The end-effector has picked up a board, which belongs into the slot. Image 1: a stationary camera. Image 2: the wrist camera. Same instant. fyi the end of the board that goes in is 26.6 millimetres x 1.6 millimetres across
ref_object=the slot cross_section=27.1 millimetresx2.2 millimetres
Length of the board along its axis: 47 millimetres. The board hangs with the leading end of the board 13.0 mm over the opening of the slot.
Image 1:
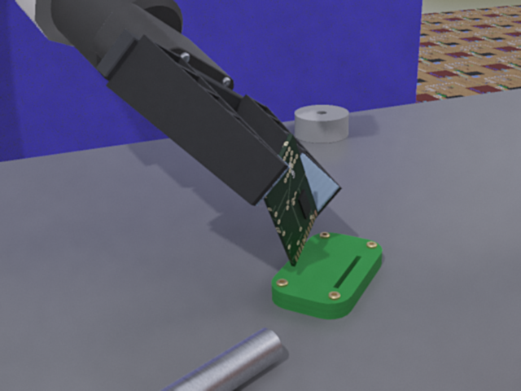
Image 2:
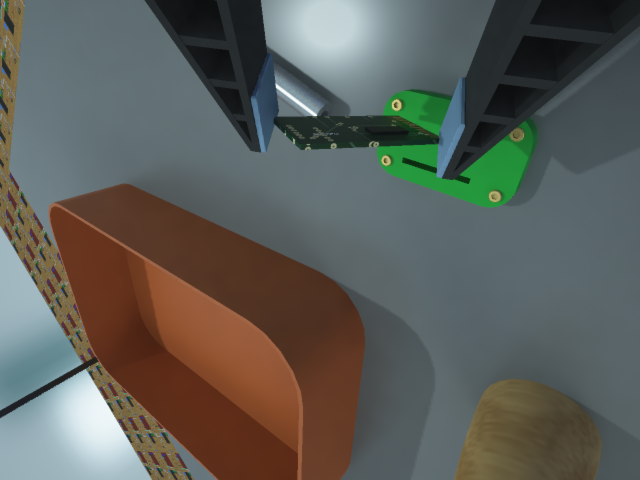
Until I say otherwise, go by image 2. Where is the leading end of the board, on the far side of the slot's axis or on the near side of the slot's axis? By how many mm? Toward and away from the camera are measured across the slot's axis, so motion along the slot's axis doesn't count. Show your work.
Image 2: tip at [419, 128], slot at [434, 170]
Image 1: tip at [305, 238], slot at [347, 271]
Let g be the gap along the axis, d the offset away from image 2's camera, and s the offset downward in image 2
s ≈ -15.4 mm
In image 2 it looks -2.6 mm out along the axis: 0.45 g + 0.89 d + 0.1 s = -2.6
In image 1 it looks 12.1 mm out along the axis: 0.86 g - 0.48 d + 0.18 s = 12.1
Solving: g = 13.0 mm, d = -7.7 mm
Answer: near side, 7.7 mm
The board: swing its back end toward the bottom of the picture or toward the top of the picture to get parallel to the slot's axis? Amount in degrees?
down, 19°
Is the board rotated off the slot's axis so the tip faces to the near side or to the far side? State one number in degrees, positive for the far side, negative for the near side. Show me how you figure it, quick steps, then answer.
Tip at [419, 128]
30 mm back along its center line: [338, 130]
If it were straight, that would be at [373, 146]
The difference has a component of 32.7 px to the far side
At about 2.89 px/mm, that's 32.7 / 2.89 = 11.3 mm
Its back end leans asin(11.3 / 30) = 22° that way, so its tip points to the near side
Answer: -22
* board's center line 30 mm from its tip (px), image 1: [288, 192]
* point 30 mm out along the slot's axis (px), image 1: [349, 203]
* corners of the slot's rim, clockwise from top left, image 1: [356, 255], [361, 256], [338, 288], [332, 287]
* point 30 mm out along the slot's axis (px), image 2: [396, 192]
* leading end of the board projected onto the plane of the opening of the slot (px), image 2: [435, 122]
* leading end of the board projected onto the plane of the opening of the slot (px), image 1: [305, 267]
